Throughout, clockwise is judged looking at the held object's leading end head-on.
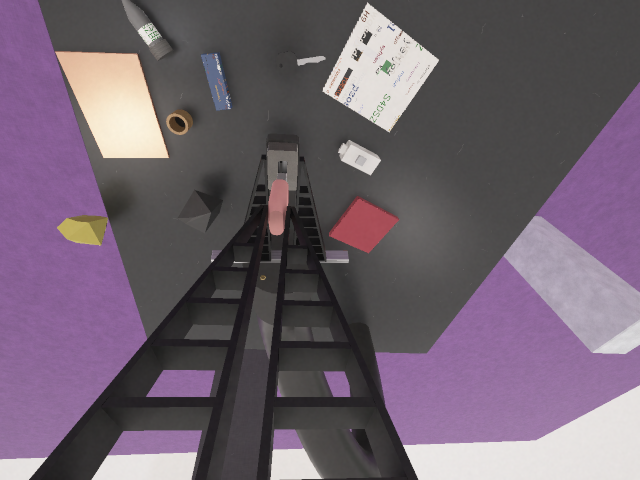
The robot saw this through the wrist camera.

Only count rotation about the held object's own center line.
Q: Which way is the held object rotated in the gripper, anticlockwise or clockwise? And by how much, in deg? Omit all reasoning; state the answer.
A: 0°

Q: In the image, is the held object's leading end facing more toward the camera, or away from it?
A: away
